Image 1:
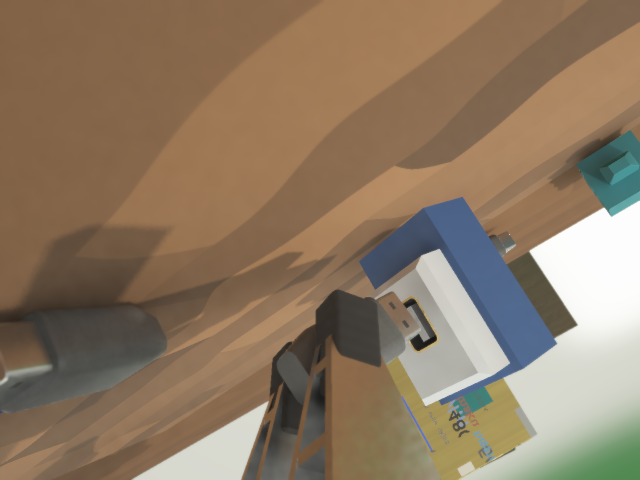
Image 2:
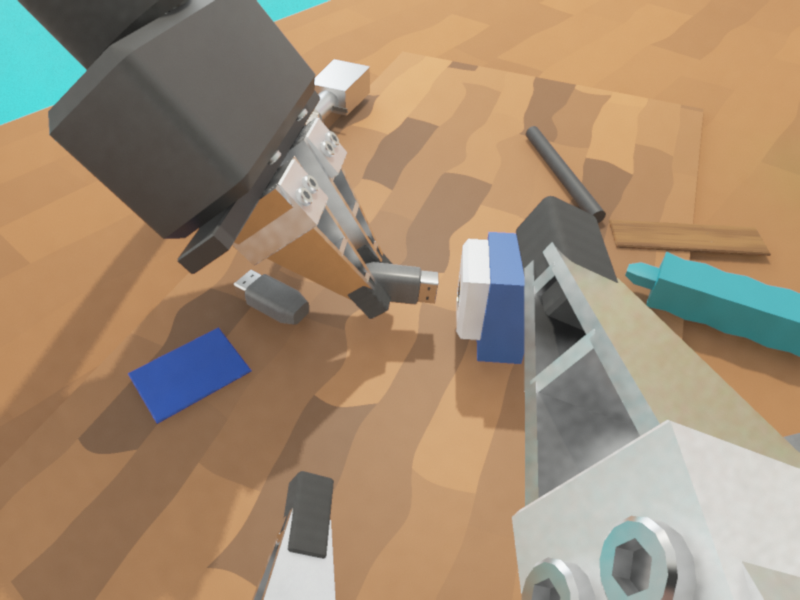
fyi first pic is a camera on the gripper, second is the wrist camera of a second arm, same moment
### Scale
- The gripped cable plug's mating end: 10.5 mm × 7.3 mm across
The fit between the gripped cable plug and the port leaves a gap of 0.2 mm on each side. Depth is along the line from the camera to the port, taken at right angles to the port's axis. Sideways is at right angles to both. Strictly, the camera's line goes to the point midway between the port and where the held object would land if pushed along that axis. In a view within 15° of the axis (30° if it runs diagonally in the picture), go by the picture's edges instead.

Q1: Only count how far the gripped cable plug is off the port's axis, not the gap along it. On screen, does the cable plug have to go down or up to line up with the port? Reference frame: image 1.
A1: Down

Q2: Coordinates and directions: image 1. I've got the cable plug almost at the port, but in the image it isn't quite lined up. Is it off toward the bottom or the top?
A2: top

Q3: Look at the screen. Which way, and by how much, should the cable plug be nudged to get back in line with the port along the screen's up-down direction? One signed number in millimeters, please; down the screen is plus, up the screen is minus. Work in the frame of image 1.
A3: +3.0 mm

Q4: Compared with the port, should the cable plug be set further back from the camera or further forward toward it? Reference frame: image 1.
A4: Further back

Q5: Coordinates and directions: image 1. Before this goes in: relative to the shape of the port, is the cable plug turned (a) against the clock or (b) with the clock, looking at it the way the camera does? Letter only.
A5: a

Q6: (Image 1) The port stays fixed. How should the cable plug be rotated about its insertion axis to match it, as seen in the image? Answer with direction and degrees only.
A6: clockwise 5.0 degrees

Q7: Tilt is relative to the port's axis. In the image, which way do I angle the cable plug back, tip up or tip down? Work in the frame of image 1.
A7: Tip down

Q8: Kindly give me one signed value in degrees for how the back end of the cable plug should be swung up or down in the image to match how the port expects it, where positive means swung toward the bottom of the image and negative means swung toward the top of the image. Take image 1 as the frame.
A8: -3.8°

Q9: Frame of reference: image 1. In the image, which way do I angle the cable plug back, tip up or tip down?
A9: Tip down
